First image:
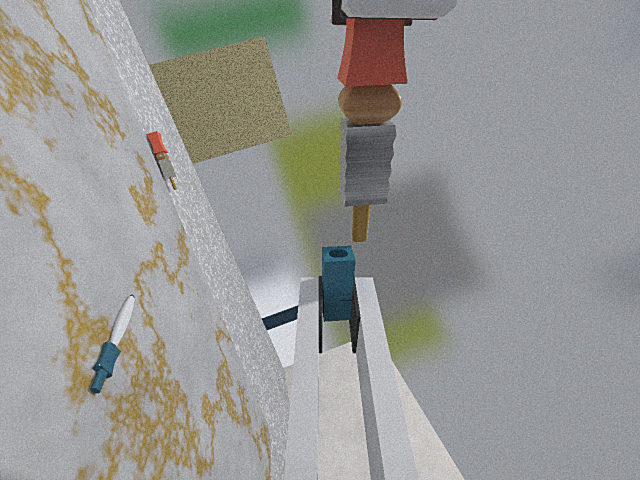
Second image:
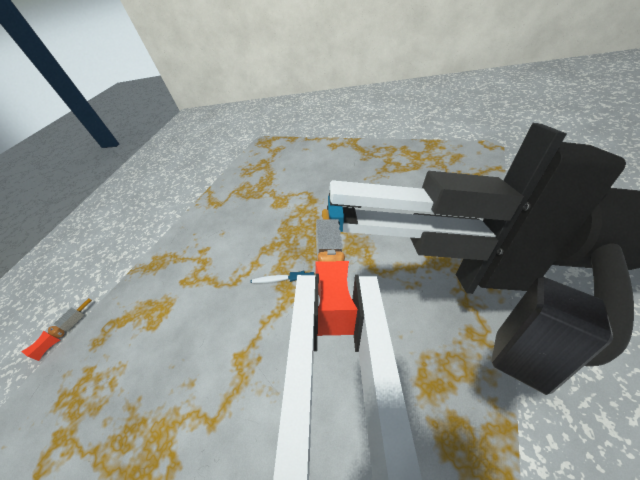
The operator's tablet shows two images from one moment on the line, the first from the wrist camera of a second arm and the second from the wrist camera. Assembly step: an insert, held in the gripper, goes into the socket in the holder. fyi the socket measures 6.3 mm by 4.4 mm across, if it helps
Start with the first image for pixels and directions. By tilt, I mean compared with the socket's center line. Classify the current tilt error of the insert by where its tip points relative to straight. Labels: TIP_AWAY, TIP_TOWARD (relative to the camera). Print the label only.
TIP_AWAY
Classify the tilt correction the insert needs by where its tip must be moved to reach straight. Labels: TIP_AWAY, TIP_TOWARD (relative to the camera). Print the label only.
TIP_TOWARD
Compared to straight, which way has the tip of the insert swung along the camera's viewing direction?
Away from the camera
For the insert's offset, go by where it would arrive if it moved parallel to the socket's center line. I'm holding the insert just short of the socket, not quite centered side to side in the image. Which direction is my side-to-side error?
Rightward.
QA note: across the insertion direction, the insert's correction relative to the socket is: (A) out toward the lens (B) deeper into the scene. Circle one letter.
A
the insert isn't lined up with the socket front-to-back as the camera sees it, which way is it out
back, away from the camera
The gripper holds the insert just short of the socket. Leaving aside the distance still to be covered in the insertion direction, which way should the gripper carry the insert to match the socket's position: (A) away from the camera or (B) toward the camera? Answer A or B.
B
